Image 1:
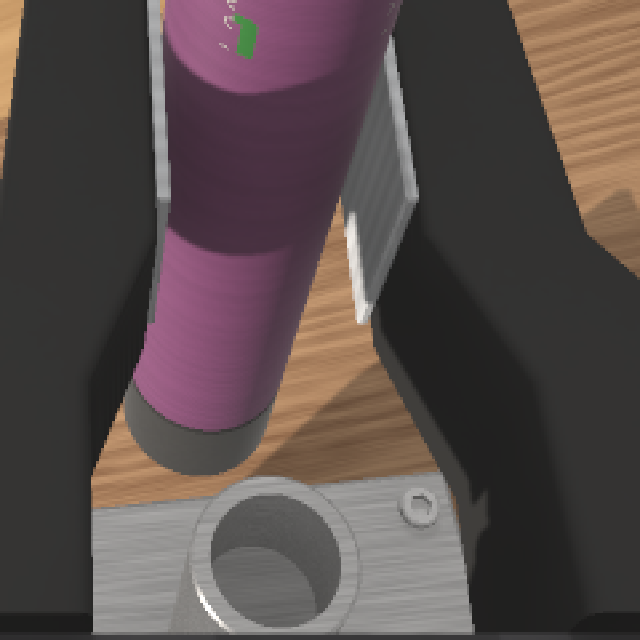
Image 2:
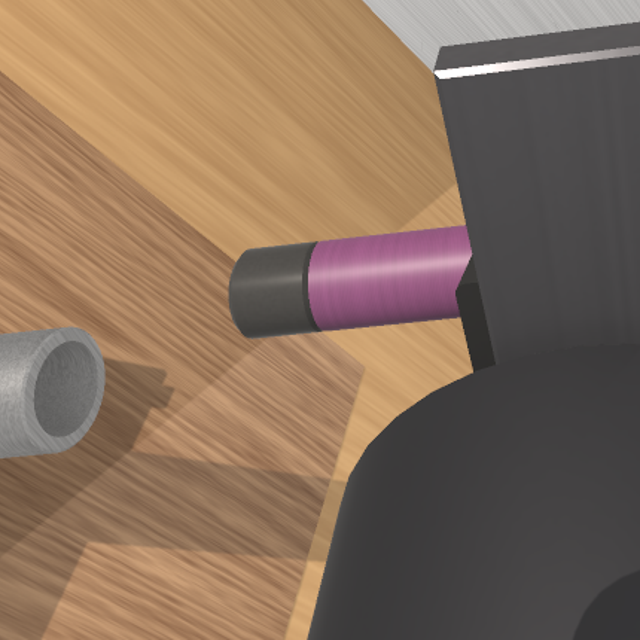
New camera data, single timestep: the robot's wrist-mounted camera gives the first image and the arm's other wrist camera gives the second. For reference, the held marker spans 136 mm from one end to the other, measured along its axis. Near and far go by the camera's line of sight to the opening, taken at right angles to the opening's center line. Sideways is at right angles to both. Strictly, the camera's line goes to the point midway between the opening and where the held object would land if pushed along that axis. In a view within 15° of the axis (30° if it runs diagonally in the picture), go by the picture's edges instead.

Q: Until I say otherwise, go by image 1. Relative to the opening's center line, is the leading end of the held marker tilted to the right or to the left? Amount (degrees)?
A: 0.0 deg
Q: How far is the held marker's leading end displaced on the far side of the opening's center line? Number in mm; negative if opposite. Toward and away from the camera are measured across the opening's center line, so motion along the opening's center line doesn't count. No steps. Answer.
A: 0.9
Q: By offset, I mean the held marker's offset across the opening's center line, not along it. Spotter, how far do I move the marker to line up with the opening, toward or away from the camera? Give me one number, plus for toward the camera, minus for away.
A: +0.9 mm
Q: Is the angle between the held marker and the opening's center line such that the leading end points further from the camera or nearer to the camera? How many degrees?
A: 0.0 deg
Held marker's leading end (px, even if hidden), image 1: (195, 408)
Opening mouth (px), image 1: (275, 559)
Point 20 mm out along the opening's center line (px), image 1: (297, 504)
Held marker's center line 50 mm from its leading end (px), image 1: (246, 163)
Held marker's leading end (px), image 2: (247, 293)
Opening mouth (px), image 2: (67, 387)
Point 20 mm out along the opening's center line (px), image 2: (178, 376)
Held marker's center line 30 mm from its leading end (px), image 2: (420, 275)
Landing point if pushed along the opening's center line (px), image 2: (56, 313)
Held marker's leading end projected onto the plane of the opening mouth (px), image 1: (173, 513)
